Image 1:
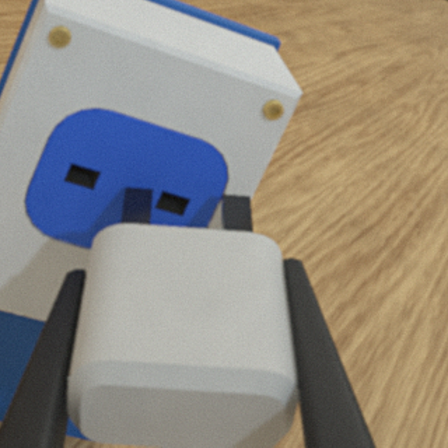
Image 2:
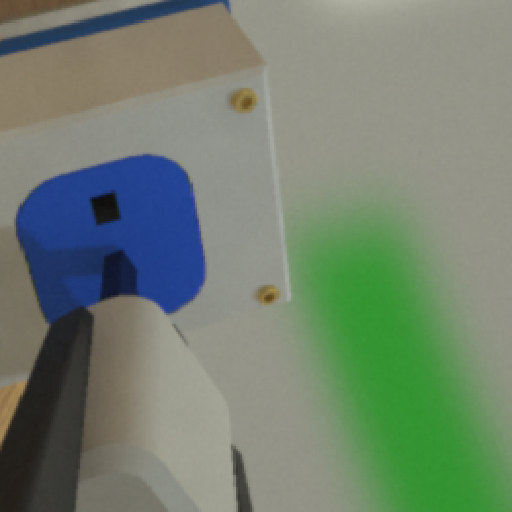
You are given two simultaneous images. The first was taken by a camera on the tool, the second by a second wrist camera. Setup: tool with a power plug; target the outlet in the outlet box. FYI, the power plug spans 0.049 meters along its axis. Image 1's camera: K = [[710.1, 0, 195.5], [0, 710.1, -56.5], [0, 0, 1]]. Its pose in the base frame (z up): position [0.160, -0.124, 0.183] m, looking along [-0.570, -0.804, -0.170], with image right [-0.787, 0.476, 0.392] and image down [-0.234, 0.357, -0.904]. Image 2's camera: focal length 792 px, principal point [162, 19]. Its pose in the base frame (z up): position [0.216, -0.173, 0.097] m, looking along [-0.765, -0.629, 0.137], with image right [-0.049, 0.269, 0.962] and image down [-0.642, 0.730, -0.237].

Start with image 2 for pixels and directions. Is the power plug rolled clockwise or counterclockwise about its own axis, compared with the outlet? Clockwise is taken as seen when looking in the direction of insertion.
Counterclockwise
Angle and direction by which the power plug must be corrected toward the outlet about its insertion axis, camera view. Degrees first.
19° clockwise
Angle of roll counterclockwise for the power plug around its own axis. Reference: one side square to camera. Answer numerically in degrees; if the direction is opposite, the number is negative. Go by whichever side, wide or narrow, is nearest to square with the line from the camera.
+30
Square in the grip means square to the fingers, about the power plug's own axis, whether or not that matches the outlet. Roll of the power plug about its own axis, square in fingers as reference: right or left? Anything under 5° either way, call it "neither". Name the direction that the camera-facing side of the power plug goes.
Right
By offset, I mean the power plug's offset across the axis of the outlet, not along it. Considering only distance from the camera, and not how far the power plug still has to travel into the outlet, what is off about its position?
It is too far from the camera
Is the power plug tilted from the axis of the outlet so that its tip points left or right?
Right
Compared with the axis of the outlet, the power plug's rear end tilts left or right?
Left
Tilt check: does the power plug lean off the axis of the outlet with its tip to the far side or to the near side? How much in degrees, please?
Far side, 4°
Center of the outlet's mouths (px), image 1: [128, 190]
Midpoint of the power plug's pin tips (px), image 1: [187, 196]
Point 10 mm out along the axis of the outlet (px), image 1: [130, 217]
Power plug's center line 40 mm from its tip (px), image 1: [183, 365]
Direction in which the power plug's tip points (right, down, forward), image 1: [0.01, -0.42, 0.91]
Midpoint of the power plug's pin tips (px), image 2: [147, 299]
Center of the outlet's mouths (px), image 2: [115, 251]
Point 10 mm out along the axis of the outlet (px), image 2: [125, 287]
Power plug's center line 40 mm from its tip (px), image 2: [141, 487]
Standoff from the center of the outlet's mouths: 2.2 mm
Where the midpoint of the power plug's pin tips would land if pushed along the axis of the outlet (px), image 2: [145, 291]
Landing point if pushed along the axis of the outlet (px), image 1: [186, 191]
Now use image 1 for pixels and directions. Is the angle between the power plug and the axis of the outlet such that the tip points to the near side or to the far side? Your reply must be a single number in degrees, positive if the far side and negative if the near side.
-10
